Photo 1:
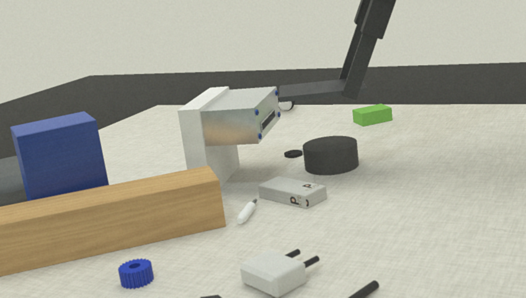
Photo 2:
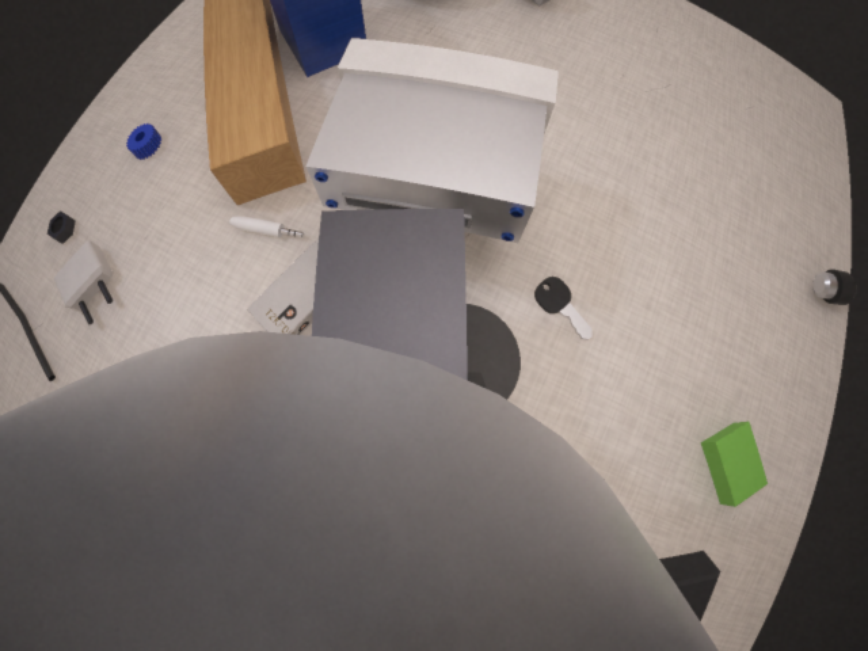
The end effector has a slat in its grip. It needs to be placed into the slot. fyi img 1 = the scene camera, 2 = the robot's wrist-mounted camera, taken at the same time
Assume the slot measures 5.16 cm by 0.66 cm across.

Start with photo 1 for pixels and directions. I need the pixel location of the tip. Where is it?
(279, 93)

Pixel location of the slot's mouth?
(268, 119)

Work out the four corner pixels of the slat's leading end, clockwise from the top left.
(279, 85), (280, 90), (279, 102), (278, 97)

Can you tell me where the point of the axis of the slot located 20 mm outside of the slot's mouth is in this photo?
(289, 118)

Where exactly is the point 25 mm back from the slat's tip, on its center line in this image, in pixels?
(306, 91)

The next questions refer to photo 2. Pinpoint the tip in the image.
(392, 212)

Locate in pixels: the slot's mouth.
(405, 211)

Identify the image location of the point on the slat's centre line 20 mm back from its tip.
(390, 265)

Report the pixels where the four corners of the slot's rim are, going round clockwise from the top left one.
(344, 197), (468, 219), (467, 226), (347, 204)

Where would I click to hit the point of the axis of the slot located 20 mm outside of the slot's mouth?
(394, 255)

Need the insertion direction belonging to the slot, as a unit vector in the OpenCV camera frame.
[0.21, -0.95, 0.23]

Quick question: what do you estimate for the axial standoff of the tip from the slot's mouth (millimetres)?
13.5

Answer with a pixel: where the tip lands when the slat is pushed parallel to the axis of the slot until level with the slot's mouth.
(401, 179)

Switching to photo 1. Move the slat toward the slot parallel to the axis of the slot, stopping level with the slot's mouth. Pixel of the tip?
(265, 94)

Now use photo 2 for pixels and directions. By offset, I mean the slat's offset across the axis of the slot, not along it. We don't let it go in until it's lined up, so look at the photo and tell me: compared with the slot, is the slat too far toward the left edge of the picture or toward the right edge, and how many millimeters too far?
Toward the left edge, 4.8 mm

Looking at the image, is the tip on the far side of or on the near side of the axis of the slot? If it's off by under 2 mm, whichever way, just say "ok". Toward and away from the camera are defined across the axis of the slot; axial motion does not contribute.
near side

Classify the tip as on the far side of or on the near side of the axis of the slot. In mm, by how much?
24.0 mm to the near side

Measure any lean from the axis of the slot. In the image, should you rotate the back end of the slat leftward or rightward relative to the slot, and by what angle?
Leftward, 12°

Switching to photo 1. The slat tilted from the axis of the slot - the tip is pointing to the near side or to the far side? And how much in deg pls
12° to the near side

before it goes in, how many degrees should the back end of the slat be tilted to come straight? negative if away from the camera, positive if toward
+12°
